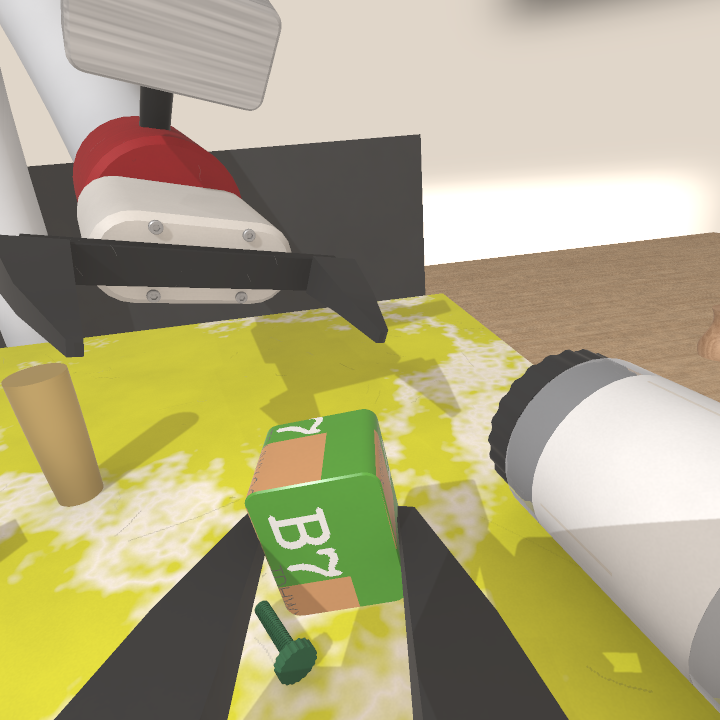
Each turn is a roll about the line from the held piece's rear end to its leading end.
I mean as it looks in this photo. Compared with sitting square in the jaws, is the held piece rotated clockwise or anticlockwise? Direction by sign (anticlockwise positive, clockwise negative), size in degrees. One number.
12
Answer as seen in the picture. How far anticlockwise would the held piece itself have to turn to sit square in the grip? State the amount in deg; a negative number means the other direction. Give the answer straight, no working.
-12
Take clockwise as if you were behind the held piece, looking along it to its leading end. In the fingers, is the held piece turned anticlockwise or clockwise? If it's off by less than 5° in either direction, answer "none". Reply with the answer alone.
Anticlockwise
